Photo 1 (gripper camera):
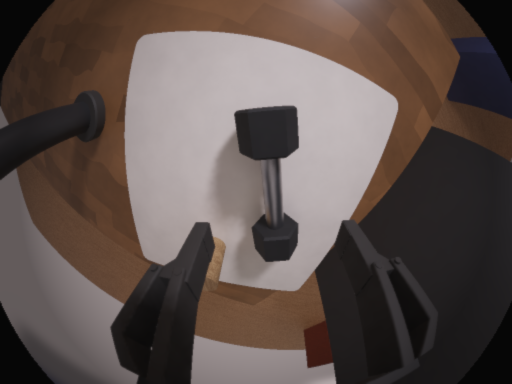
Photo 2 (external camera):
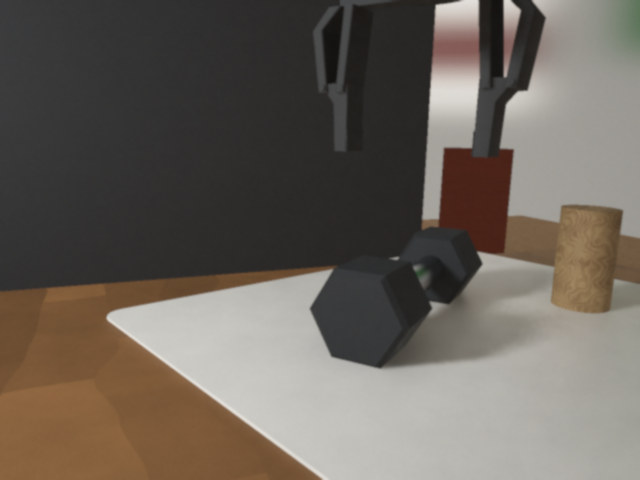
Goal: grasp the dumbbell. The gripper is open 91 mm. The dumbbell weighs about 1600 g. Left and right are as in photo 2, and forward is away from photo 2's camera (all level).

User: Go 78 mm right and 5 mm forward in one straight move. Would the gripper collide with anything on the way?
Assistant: No
